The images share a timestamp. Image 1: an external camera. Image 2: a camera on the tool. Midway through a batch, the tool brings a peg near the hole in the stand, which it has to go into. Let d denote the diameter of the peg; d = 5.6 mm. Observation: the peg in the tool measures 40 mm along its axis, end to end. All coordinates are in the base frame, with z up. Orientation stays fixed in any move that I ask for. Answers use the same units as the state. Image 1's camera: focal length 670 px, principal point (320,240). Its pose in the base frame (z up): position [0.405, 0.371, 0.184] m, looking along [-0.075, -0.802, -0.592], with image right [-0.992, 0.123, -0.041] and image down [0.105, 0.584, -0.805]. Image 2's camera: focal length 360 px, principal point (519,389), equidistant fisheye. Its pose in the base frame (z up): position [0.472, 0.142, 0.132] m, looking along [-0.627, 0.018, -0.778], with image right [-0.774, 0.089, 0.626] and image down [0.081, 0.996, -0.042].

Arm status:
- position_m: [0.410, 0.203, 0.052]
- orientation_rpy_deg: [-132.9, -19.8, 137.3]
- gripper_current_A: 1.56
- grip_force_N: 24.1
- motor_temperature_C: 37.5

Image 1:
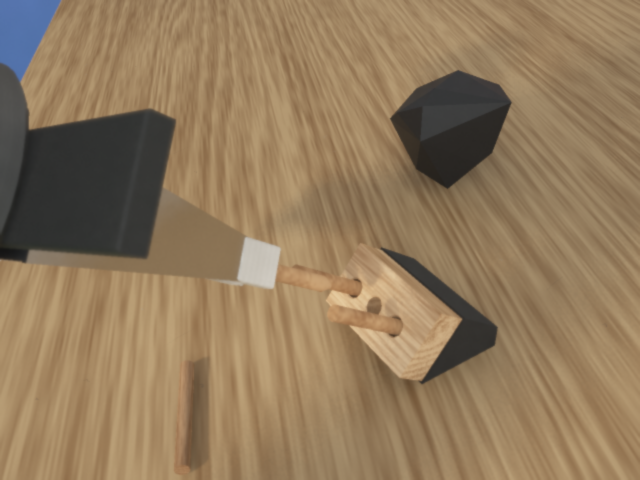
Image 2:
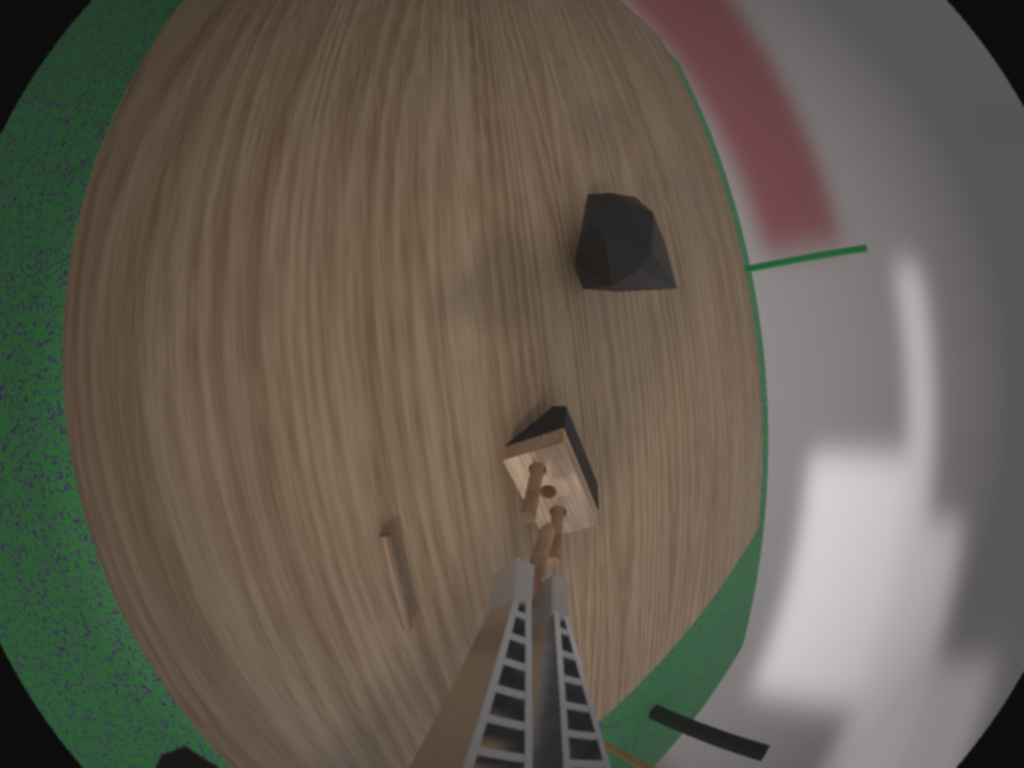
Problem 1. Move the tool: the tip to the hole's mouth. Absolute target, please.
[0.394, 0.197, 0.035]
